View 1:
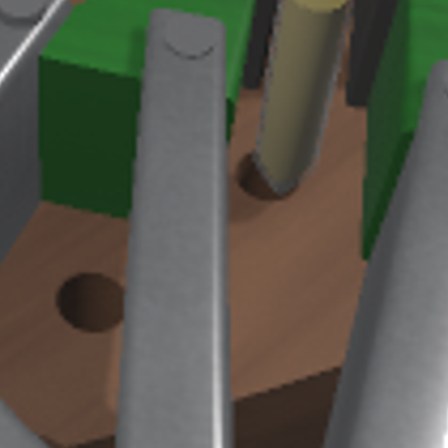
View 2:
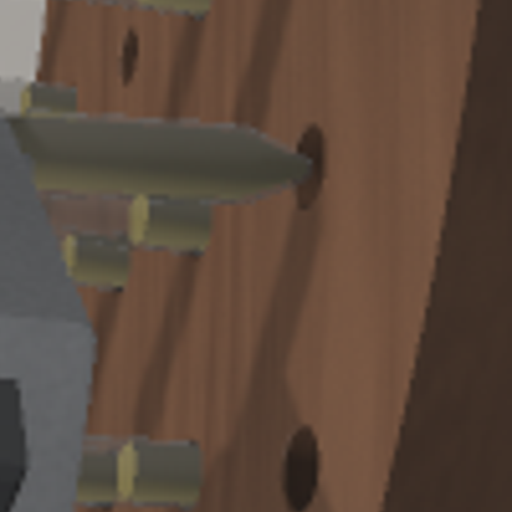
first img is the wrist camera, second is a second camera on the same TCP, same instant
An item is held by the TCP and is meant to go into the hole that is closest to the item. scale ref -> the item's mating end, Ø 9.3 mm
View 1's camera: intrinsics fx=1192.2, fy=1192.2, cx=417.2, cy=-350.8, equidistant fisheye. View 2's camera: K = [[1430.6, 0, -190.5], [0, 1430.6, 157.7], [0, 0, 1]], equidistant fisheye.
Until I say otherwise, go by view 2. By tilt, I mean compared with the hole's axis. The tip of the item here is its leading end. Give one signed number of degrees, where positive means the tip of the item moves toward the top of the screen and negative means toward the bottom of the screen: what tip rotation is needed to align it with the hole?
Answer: -3

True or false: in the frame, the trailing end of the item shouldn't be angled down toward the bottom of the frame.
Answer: True

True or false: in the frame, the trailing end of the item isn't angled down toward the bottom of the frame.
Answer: False

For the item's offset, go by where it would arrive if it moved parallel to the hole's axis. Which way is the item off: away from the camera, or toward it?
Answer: toward
